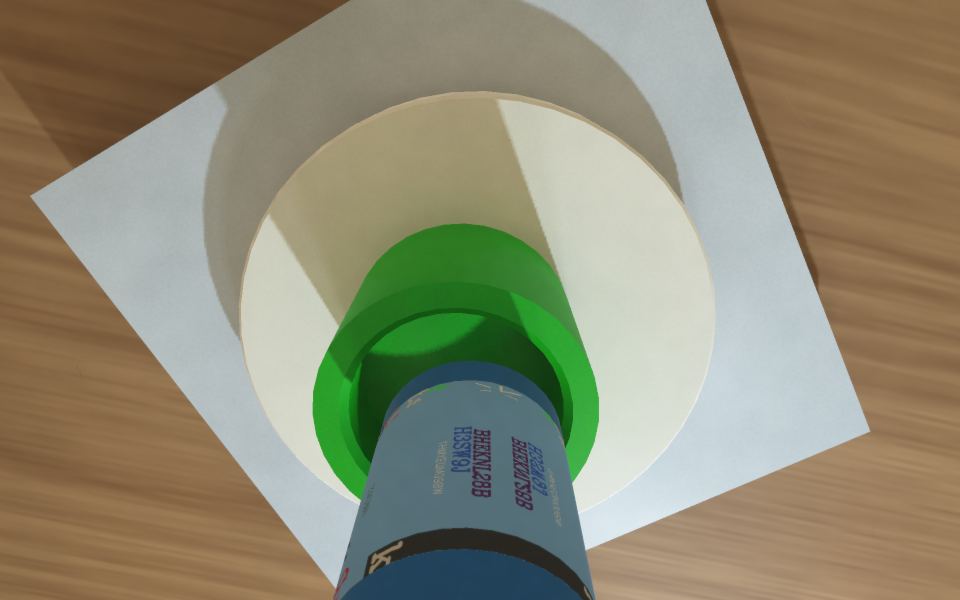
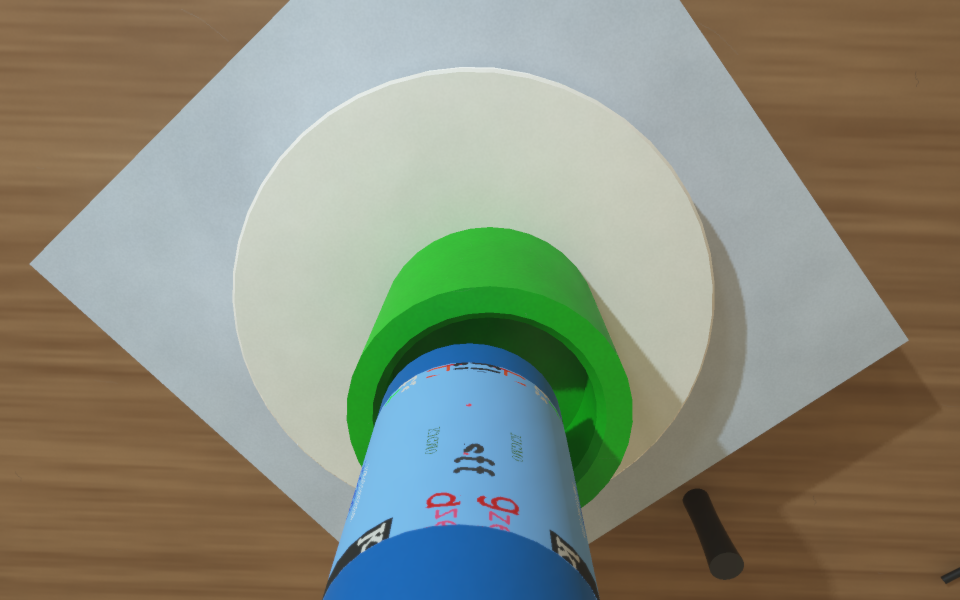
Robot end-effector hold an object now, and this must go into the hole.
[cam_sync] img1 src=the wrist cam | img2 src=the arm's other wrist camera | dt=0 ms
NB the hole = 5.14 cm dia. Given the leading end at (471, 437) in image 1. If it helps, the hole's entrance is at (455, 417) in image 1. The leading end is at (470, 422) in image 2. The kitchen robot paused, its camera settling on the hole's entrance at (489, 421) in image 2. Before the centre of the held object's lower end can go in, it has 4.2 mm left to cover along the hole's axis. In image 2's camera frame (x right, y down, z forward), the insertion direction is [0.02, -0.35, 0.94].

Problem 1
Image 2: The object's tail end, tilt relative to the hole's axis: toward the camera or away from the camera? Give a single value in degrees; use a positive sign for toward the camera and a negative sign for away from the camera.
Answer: 0
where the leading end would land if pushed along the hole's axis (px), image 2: (470, 413)
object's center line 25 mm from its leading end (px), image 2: (467, 489)
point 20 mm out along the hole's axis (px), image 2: (489, 471)
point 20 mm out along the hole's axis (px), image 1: (452, 466)
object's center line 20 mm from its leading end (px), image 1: (469, 491)
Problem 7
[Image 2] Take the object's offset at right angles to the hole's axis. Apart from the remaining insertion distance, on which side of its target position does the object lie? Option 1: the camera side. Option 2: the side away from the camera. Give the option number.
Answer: 1
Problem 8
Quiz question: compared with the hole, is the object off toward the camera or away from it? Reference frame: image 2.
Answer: Toward it
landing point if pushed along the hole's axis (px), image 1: (471, 428)
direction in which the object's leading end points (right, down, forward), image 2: [0.01, -0.35, 0.94]
